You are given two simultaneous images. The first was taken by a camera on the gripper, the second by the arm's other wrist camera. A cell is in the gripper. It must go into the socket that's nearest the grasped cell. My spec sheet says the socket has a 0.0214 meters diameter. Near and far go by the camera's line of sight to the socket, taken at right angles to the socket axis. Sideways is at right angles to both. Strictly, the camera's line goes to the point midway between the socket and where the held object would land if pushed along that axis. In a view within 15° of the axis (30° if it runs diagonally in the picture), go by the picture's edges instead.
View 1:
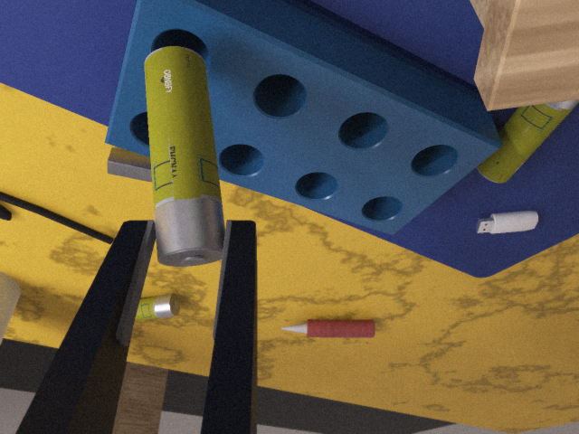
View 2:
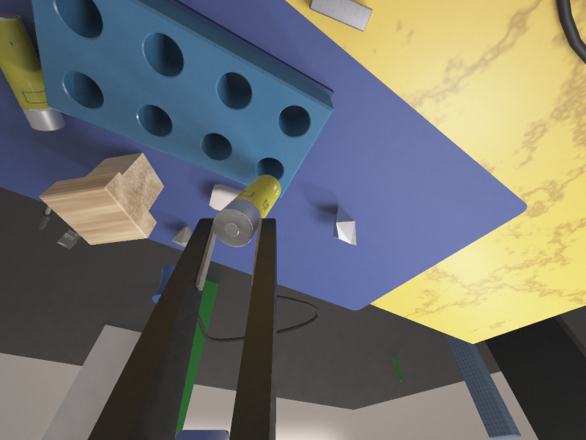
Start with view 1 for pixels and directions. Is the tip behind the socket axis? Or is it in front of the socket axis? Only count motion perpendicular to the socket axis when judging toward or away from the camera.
in front
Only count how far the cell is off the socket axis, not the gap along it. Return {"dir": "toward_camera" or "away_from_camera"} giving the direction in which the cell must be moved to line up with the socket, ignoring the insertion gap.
{"dir": "away_from_camera"}
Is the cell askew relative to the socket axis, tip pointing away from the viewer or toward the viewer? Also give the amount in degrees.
toward, 14°
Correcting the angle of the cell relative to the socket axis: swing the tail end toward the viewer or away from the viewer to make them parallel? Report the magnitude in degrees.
toward, 14°
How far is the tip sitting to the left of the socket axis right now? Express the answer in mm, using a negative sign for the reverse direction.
1
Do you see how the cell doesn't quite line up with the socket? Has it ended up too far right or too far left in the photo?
It's ended up too far left.
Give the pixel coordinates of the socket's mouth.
(181, 57)
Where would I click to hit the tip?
(175, 66)
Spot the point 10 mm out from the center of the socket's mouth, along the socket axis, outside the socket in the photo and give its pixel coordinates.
(178, 72)
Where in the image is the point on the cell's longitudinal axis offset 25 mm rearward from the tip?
(181, 128)
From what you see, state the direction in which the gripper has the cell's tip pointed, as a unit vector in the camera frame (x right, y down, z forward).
[-0.15, -0.94, 0.30]
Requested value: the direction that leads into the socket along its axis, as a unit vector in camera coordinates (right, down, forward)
[0.00, -0.80, 0.59]
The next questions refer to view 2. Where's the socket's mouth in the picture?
(269, 170)
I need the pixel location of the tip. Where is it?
(267, 188)
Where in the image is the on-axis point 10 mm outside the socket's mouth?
(268, 177)
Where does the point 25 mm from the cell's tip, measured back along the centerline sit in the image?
(257, 199)
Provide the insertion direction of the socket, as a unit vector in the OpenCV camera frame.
[0.00, -0.68, 0.73]
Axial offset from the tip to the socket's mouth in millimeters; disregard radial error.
15 mm
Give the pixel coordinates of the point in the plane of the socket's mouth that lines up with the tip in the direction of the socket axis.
(268, 177)
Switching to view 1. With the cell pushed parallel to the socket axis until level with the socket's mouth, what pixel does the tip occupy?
(181, 42)
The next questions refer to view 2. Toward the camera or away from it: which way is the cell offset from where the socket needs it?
Away
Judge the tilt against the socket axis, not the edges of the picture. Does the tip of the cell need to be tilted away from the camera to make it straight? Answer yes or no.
no
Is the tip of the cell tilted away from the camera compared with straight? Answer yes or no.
yes
